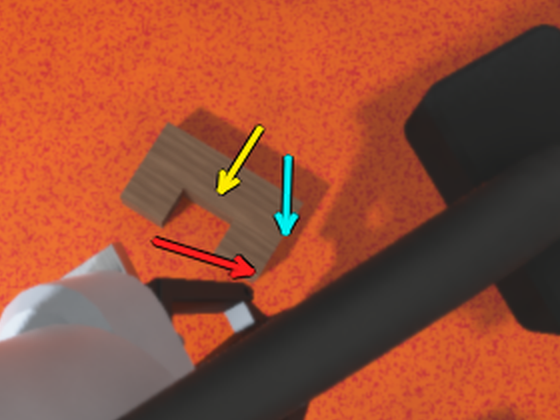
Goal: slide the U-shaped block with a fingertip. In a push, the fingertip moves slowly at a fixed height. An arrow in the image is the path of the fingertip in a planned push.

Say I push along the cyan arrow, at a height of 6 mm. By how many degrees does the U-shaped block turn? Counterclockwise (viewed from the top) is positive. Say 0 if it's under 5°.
-27
